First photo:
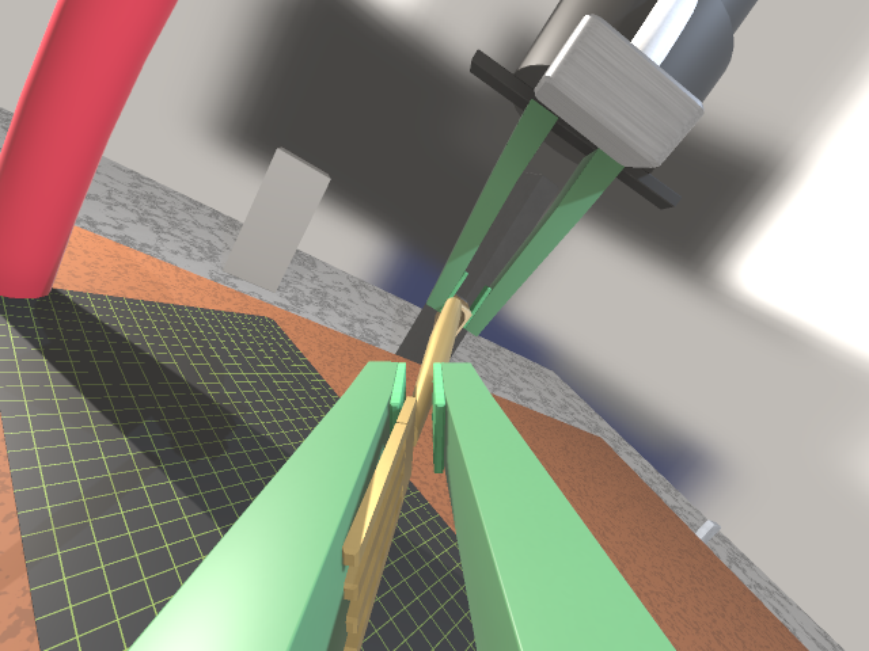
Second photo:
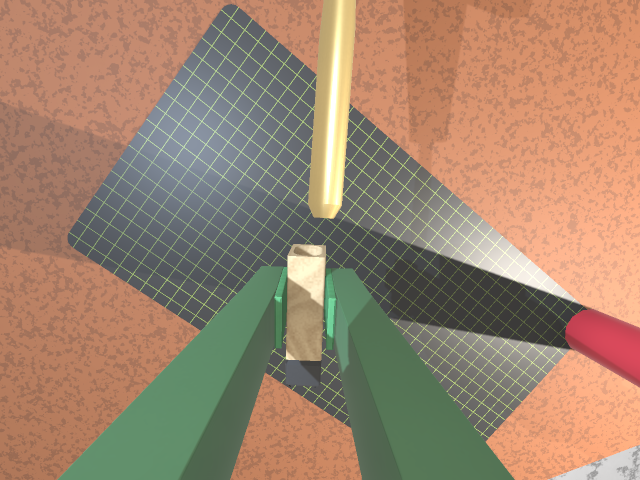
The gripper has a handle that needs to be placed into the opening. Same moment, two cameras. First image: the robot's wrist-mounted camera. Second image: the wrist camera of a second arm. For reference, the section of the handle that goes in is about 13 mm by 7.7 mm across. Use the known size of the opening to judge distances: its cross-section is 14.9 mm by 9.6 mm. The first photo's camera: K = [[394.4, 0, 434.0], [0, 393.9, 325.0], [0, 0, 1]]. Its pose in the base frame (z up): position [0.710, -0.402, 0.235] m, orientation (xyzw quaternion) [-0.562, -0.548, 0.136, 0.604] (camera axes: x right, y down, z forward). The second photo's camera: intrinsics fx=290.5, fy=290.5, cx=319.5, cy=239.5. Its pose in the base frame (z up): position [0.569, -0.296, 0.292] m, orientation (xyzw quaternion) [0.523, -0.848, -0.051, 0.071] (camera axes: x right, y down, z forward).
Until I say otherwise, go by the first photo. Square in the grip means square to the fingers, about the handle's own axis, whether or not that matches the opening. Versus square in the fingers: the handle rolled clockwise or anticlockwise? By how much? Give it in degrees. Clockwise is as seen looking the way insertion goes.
3° clockwise

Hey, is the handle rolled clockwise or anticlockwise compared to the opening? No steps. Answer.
anticlockwise

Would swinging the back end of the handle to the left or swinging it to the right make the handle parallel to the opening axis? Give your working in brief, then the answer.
Leading end at [453, 308]
50 mm back along its center line: [441, 344]
If it were straight, that would be at [455, 332]
The difference has a component of 14.6 px to the left
At about 2.87 px/mm, that's 14.6 / 2.87 = 5.1 mm
Its back end leans asin(5.1 / 50) = 6° that way, so its leading end points to the right
Answer: right

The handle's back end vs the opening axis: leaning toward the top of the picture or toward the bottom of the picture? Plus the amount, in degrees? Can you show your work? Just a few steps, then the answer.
Leading end at [453, 308]
50 mm back along its center line: [441, 344]
If it were straight, that would be at [455, 332]
The difference has a component of 12.7 px toward the bottom of the picture
At about 2.79 px/mm, that's 12.7 / 2.79 = 4.6 mm
Its back end leans asin(4.6 / 50) = 5° that way, so its leading end points toward the top of the picture
Answer: 5° down

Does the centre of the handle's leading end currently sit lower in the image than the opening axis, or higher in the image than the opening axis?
higher

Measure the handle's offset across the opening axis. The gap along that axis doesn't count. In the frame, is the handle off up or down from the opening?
up
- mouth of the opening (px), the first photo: [452, 321]
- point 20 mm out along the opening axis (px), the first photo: [453, 329]
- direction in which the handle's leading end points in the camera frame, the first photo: [0.13, -0.29, 0.95]
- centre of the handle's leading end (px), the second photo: [323, 217]
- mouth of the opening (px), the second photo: [308, 250]
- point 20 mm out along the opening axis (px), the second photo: [310, 190]
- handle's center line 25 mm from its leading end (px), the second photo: [329, 135]
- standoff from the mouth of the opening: 12.1 mm
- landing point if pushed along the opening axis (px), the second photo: [321, 256]
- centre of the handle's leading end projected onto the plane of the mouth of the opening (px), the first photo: [453, 304]
